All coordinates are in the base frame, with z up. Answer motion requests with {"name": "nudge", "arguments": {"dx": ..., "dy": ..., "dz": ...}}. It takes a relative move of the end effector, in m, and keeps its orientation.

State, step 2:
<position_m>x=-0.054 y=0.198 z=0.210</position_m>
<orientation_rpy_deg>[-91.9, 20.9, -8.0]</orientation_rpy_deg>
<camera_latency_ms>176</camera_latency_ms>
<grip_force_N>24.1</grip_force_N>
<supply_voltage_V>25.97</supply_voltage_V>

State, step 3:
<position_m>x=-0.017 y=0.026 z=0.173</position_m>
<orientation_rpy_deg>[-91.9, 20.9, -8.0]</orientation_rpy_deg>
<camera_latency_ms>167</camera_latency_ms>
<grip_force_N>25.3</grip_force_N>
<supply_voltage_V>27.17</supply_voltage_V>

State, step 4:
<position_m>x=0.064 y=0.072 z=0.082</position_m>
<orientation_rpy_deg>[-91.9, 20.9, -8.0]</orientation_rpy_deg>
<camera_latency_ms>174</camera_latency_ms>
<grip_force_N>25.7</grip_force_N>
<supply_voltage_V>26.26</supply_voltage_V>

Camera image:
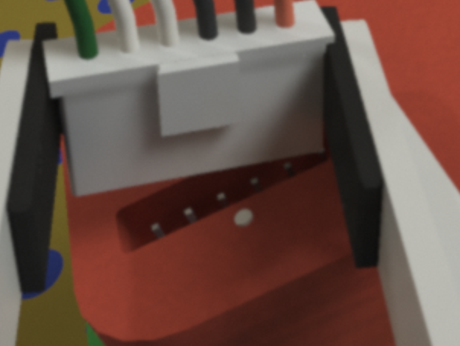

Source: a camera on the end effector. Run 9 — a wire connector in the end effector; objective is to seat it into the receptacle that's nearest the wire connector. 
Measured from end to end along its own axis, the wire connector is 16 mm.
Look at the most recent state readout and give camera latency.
174 ms
